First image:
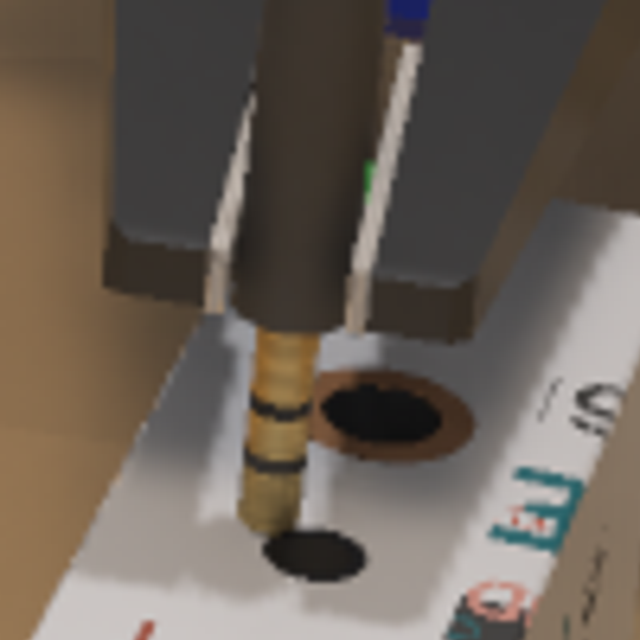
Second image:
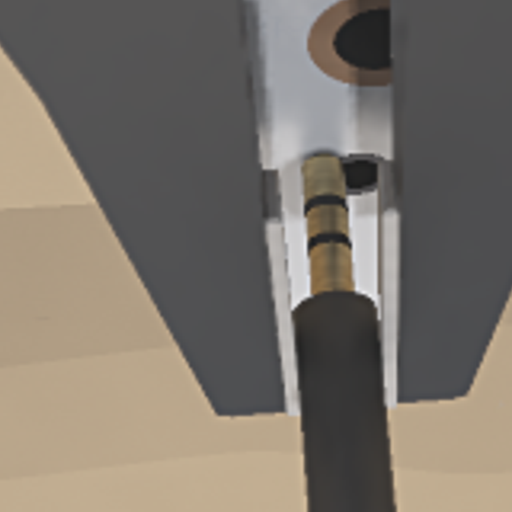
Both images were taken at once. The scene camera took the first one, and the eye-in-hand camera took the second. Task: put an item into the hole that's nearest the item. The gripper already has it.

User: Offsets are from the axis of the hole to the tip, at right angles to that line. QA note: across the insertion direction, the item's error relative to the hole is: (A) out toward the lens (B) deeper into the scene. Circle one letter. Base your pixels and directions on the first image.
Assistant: B
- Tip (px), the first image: [267, 525]
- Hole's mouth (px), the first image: [315, 555]
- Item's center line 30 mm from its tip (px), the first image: [320, 49]
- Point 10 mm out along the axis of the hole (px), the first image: [333, 398]
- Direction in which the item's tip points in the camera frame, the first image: [-0.03, 0.91, 0.42]
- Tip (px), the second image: [322, 162]
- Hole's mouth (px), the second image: [358, 173]
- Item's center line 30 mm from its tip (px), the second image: [350, 497]
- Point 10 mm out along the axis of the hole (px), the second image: [368, 278]
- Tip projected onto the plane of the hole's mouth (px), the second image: [322, 161]
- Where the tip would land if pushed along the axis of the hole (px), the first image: [267, 527]
